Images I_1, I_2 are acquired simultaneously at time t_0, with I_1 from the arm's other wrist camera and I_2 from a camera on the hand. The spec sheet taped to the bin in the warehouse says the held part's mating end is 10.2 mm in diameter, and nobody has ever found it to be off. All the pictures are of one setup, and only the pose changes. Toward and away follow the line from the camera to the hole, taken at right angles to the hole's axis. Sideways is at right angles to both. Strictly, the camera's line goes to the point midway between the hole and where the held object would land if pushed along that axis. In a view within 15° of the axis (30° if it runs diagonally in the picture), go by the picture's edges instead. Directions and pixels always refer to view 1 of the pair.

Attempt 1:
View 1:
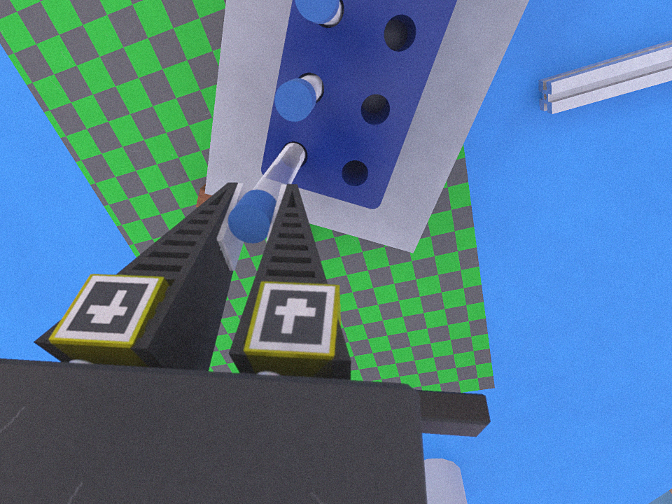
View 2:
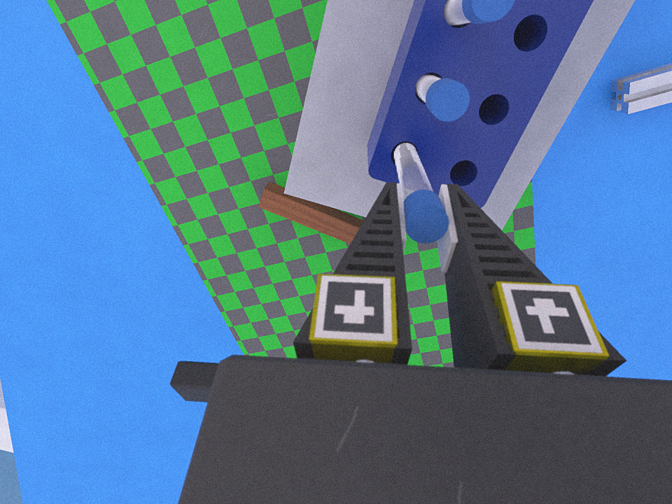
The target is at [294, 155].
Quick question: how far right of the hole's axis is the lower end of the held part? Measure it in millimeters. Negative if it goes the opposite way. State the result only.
0.1
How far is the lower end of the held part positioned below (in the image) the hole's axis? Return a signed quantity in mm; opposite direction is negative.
-0.8
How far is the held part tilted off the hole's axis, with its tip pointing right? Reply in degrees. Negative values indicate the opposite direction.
1
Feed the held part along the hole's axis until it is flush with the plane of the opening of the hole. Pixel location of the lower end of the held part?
[294, 153]

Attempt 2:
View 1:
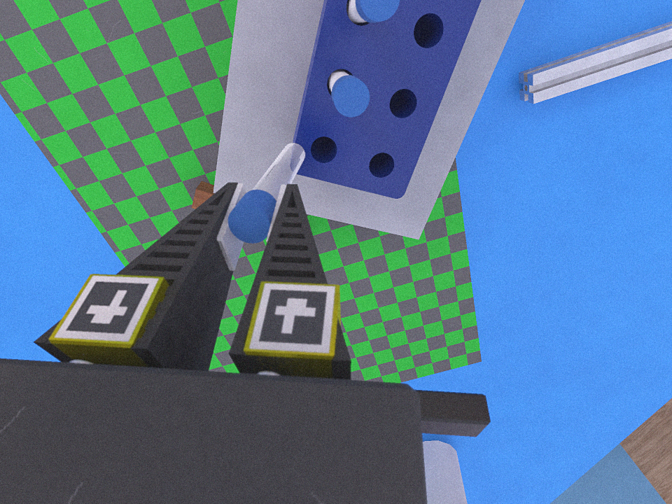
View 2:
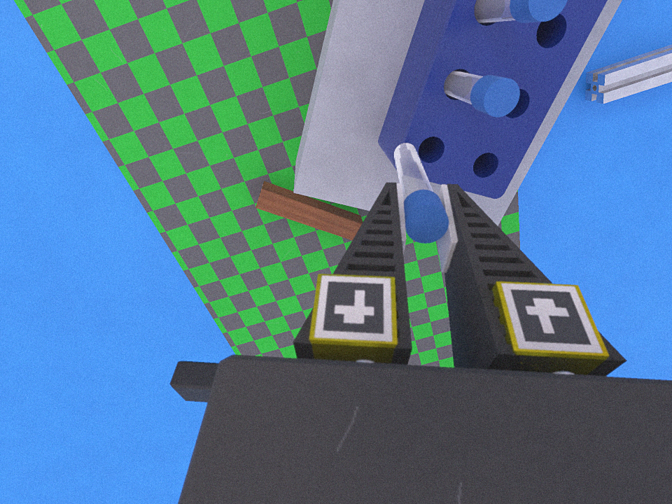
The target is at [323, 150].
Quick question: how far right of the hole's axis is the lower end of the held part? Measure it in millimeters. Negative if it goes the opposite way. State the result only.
-13.8
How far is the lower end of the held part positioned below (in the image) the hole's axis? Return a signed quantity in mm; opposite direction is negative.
0.1
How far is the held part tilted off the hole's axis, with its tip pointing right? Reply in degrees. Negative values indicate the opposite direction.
9
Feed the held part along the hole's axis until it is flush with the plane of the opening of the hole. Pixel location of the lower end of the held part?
[294, 150]

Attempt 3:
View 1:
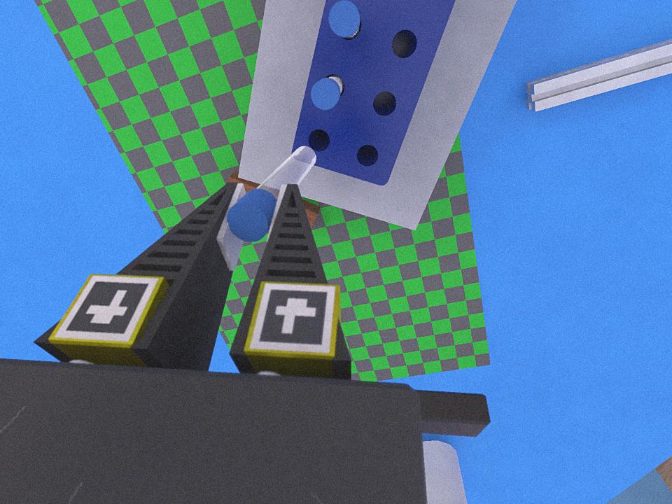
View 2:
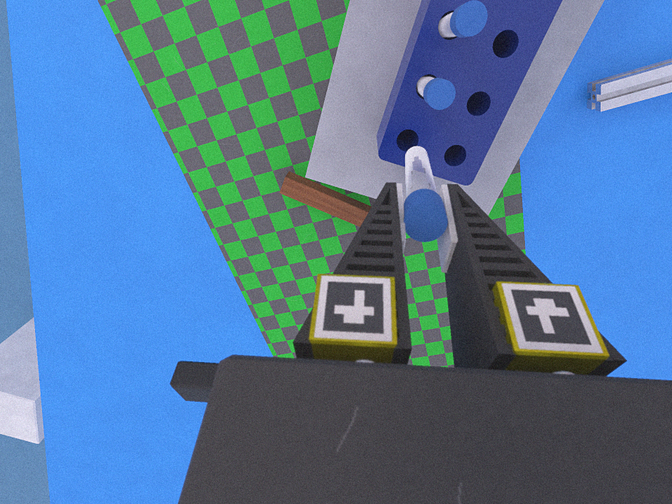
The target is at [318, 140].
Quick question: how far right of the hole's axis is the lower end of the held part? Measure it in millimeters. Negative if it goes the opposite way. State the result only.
-0.6
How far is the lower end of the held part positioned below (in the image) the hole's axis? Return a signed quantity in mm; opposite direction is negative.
-2.3
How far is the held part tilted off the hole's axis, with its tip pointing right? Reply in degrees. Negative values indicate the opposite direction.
4
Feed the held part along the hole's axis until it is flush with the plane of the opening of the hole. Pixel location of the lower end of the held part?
[317, 136]

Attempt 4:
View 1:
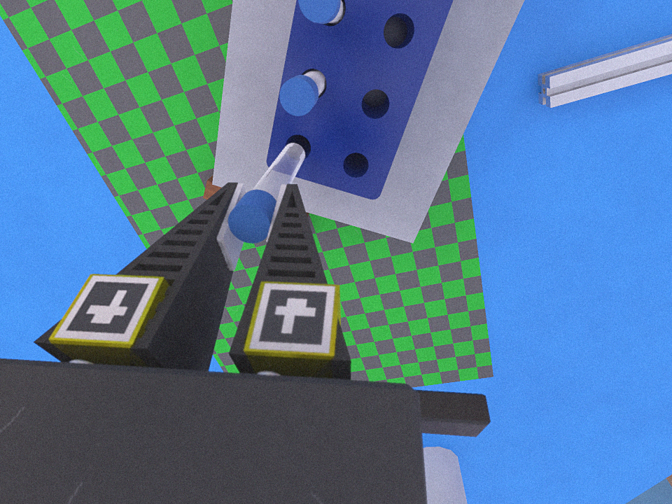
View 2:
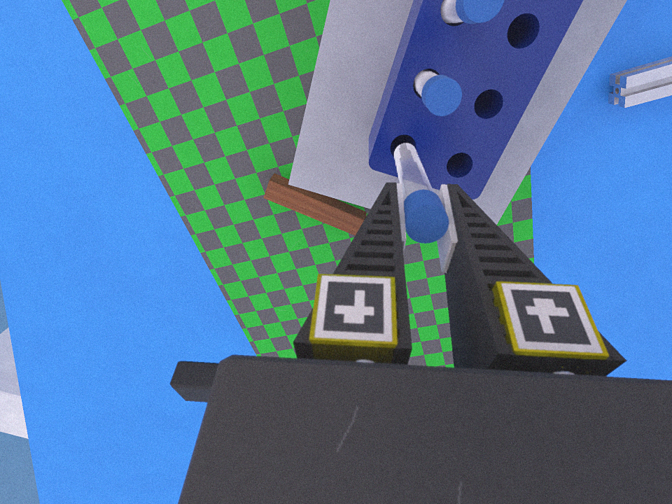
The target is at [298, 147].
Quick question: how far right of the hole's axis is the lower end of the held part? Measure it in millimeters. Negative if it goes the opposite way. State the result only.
0.0
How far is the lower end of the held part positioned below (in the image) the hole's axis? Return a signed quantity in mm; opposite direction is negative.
0.0
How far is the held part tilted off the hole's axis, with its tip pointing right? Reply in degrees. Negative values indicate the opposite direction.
0
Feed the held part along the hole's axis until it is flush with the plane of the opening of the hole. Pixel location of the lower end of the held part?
[298, 147]

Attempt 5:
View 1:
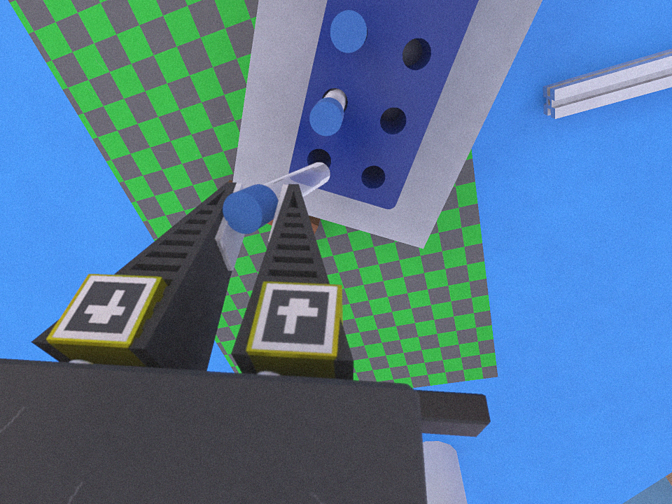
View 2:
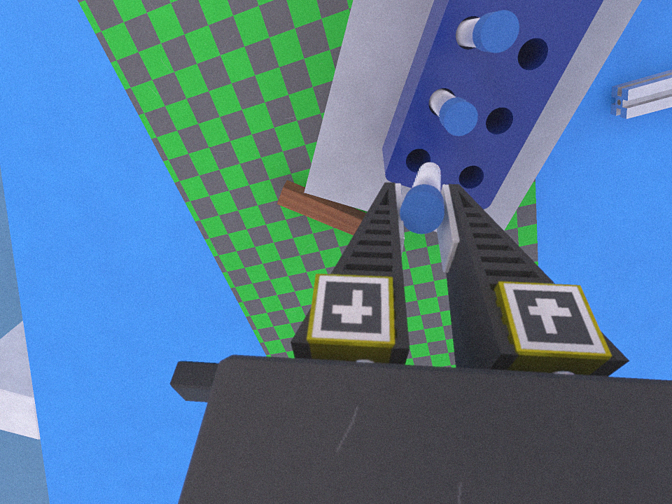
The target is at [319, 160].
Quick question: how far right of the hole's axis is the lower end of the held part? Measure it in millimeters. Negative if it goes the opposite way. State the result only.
2.6
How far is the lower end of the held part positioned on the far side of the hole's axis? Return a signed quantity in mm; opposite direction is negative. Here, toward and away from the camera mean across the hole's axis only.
-1.2
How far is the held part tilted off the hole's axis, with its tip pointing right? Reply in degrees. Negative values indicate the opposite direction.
13
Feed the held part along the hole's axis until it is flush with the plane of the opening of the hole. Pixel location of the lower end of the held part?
[324, 160]
